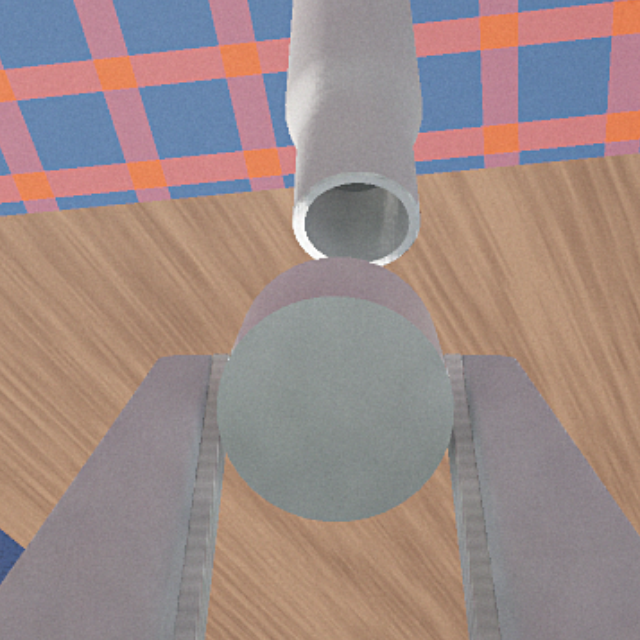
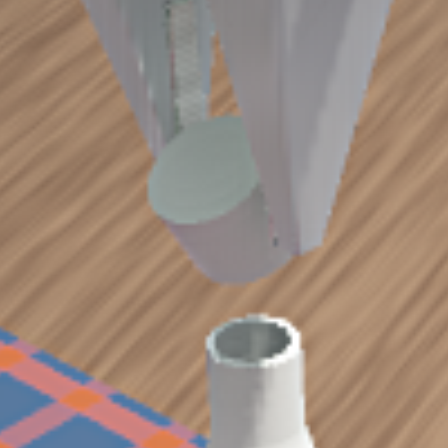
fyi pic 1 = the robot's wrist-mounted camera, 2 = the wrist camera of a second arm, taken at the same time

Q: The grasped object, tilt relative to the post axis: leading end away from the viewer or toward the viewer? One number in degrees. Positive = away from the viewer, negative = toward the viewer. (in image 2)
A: 20
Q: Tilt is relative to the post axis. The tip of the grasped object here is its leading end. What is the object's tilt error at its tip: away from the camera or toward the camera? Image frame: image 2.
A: The tip is off by 20° away from the camera.
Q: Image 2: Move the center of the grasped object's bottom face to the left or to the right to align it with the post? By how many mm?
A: Left, 1 mm
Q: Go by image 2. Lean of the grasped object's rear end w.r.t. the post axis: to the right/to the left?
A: Left
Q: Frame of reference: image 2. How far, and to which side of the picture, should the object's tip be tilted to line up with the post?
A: 23° to the left
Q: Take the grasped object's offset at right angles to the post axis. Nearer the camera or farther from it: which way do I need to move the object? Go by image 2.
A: Farther from it.
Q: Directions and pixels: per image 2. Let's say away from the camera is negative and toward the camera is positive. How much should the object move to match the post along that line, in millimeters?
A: -2 mm
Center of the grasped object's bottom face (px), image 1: (338, 353)
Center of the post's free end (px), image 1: (356, 224)
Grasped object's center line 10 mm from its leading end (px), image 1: (336, 390)
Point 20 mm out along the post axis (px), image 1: (360, 362)
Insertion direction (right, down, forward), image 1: [0.00, -0.64, 0.77]
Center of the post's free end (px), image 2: (253, 340)
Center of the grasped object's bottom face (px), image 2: (253, 231)
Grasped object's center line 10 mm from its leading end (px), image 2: (222, 189)
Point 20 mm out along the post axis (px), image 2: (246, 220)
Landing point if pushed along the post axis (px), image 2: (259, 347)
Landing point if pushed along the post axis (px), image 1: (338, 222)
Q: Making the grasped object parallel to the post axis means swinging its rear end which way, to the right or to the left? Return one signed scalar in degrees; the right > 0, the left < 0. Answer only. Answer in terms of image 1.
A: 1
